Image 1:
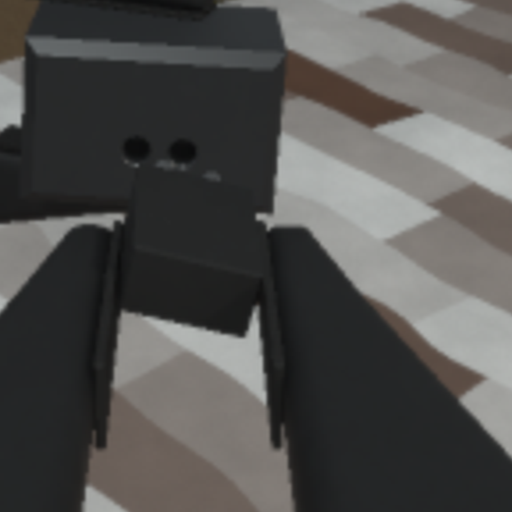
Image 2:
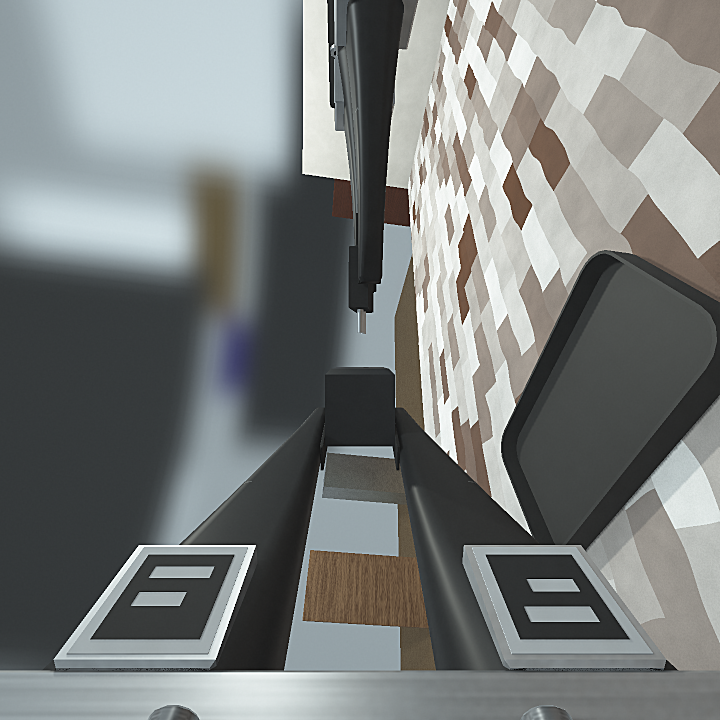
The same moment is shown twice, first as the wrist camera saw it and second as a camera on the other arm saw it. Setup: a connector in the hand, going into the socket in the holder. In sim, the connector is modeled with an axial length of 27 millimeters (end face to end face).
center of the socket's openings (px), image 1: (159,152)

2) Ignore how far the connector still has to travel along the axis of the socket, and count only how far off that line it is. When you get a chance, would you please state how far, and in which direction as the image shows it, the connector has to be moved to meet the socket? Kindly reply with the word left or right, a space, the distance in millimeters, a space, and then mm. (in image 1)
left 3 mm

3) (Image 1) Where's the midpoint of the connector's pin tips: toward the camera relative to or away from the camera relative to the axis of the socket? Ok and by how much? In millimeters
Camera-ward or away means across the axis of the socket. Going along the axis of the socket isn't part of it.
toward, 2 mm

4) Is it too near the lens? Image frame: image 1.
Yes
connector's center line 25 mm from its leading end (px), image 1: (189,285)
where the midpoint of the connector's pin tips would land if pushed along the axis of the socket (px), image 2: (361,367)
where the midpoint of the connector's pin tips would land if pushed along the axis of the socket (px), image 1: (187,139)
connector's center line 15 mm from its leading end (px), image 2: (361,286)
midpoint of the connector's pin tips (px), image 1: (187,175)
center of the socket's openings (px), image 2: (367,367)

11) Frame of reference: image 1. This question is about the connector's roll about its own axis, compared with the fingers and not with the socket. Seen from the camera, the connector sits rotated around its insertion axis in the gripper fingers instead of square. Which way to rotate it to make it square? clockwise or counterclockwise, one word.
counterclockwise
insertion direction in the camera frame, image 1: [-0.01, -0.28, 0.96]
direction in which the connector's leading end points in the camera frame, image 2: [0.00, 1.00, -0.01]

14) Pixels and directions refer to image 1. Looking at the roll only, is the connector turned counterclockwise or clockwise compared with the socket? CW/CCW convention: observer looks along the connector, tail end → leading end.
clockwise

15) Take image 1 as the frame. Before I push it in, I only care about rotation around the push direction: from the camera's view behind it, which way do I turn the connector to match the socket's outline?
Counterclockwise
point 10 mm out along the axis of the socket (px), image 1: (156,186)
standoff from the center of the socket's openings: 11 mm

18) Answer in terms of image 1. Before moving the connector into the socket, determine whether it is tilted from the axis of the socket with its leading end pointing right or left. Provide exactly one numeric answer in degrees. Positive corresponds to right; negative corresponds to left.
-1
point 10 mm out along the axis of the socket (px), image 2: (367,335)
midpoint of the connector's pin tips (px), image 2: (361,333)
